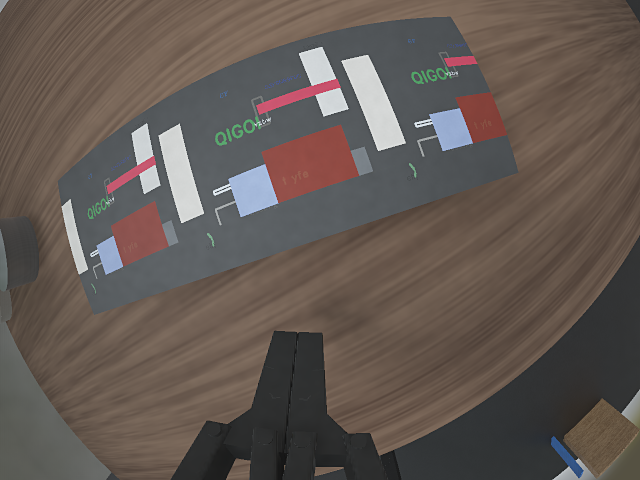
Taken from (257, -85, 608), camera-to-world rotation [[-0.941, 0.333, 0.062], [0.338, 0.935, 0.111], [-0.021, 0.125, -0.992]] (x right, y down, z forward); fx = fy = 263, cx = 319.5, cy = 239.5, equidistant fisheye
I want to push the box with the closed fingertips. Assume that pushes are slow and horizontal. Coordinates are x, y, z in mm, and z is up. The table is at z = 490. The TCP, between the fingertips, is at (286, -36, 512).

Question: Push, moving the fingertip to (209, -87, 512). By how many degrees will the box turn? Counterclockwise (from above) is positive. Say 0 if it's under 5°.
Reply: 11

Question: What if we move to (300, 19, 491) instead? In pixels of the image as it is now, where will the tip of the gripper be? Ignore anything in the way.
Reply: (314, 408)

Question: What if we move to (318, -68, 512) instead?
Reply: (200, 297)
